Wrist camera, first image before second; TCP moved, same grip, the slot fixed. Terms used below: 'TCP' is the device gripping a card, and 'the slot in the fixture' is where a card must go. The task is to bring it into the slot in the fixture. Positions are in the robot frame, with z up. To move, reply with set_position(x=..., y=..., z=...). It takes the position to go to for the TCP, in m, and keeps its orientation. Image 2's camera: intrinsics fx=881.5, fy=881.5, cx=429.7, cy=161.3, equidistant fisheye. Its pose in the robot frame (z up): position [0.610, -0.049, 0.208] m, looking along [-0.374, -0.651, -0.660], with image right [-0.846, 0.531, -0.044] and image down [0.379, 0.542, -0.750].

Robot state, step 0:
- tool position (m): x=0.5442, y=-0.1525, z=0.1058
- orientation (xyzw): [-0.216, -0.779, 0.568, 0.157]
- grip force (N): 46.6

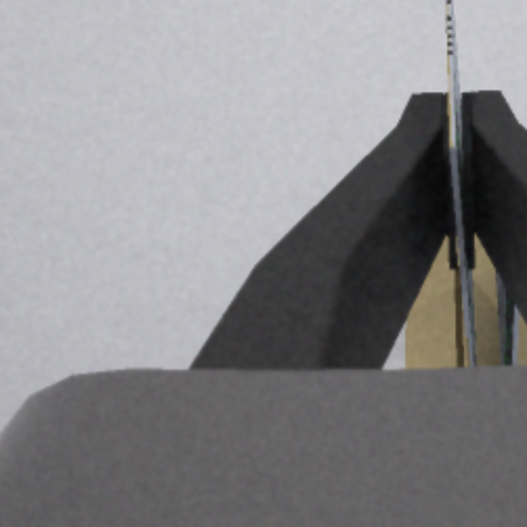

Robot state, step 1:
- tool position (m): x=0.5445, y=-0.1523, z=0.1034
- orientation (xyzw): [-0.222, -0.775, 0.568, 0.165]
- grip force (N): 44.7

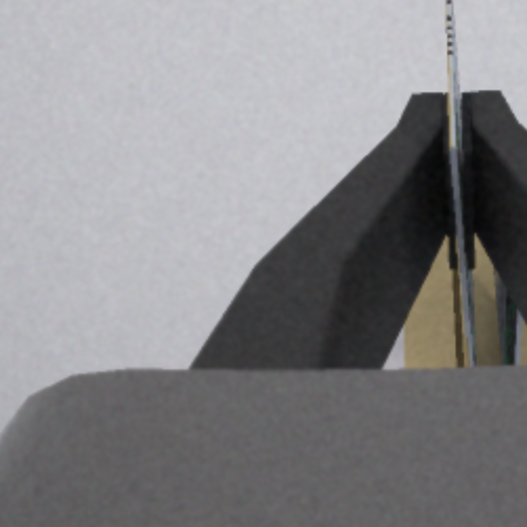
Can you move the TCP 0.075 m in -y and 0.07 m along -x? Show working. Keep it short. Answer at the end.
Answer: Now at x=0.5445, y=-0.1523, z=0.1034
Move by x=-0.0700, y=-0.0750, z=0.0000
x: 0.5445 - 0.0700 = 0.4745
y: -0.1523 - 0.0750 = -0.2273
z: 0.1034 + 0.0000 = 0.1034
Final answer: set_position(x=0.4745, y=-0.2273, z=0.1034)
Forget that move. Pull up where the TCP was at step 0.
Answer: x=0.5442, y=-0.1525, z=0.1058
